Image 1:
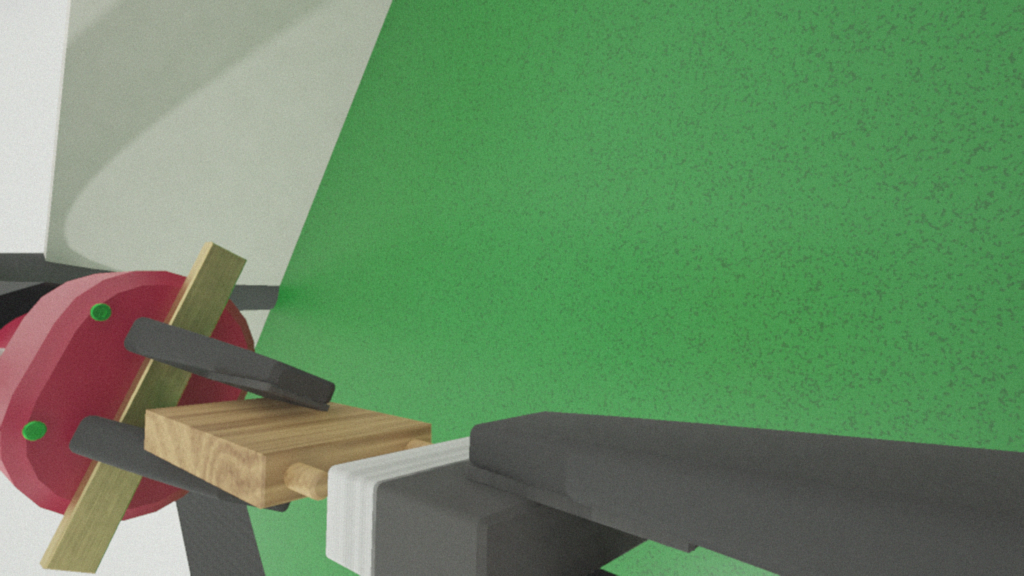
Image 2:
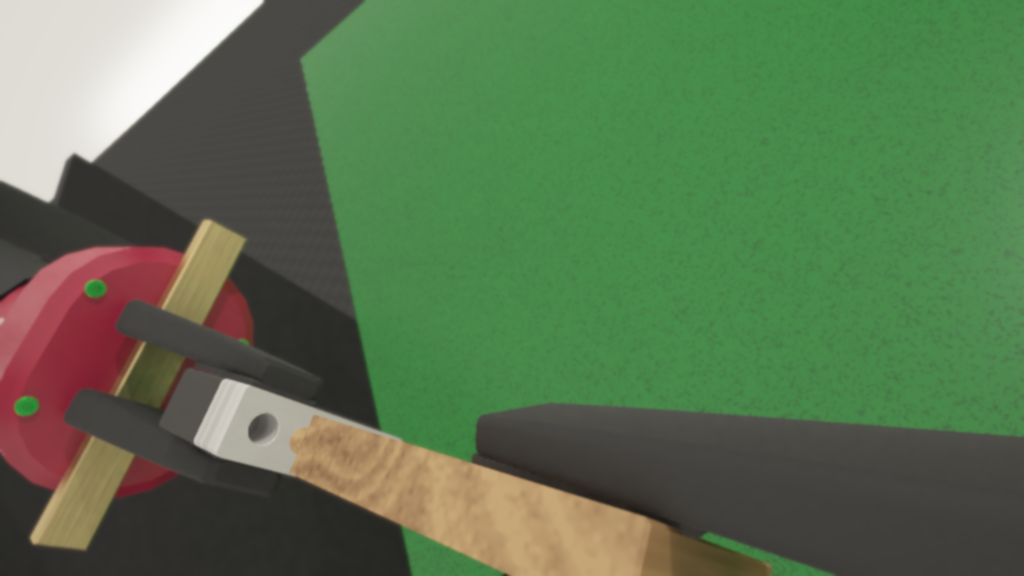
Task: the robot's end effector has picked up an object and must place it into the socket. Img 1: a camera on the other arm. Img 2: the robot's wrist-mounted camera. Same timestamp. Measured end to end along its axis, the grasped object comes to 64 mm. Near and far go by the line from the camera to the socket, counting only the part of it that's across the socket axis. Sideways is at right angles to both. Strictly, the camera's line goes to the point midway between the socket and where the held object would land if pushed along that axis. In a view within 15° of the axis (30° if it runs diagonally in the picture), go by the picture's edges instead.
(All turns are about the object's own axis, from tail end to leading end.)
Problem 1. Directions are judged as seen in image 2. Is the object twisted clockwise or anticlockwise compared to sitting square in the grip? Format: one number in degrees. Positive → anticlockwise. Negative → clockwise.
-23
